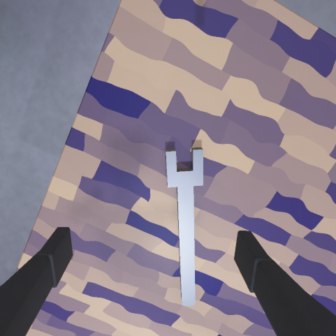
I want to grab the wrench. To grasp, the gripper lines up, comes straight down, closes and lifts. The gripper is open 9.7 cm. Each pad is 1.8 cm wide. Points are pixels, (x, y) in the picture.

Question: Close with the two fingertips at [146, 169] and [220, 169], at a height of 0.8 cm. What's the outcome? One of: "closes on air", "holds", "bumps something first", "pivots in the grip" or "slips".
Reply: pivots in the grip
